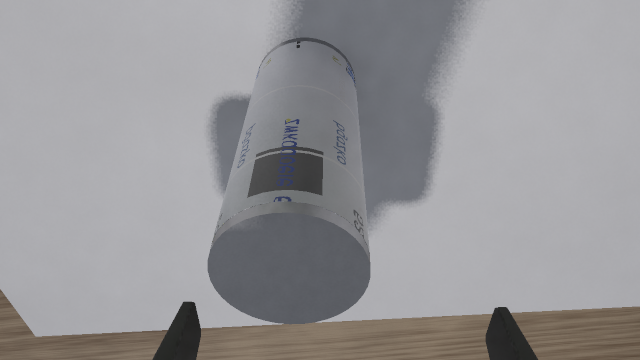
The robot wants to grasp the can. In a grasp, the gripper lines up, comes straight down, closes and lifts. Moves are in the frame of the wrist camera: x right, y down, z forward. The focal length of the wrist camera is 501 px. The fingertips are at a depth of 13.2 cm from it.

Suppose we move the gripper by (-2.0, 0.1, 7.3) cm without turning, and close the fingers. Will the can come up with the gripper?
No

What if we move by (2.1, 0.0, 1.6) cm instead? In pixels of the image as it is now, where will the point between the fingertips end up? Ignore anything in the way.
(410, 303)

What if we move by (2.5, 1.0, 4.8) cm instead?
(407, 310)

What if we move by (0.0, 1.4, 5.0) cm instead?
(338, 319)
